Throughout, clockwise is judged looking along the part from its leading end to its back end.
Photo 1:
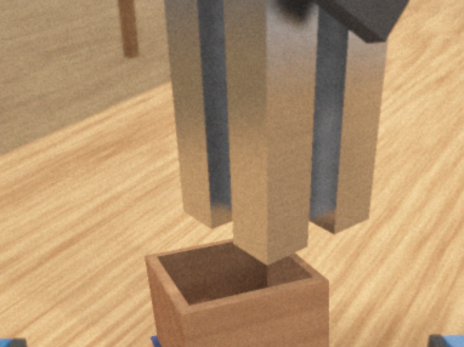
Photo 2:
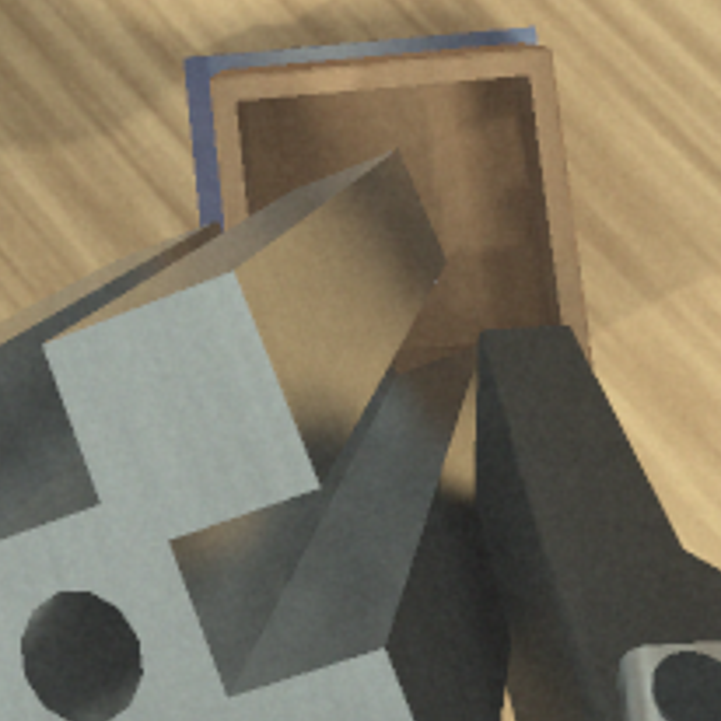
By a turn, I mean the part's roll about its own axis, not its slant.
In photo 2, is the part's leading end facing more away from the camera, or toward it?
away
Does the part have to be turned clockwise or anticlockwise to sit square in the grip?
anticlockwise
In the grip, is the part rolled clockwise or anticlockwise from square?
clockwise
